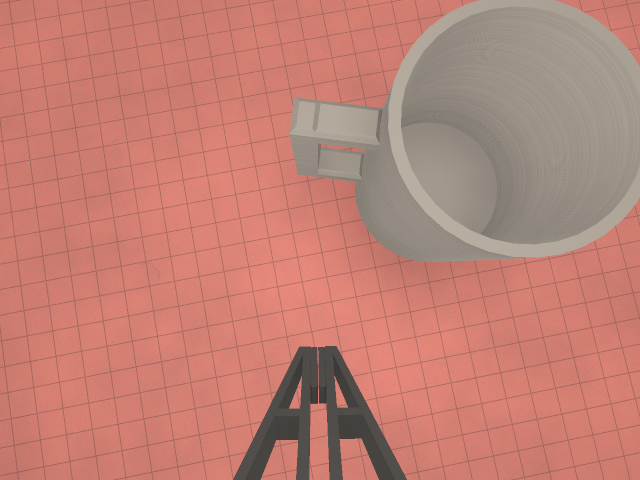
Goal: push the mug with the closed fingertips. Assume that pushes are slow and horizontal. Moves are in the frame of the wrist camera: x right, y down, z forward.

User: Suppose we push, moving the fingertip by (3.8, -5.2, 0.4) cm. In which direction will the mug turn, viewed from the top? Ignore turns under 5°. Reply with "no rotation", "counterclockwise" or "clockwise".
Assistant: no rotation
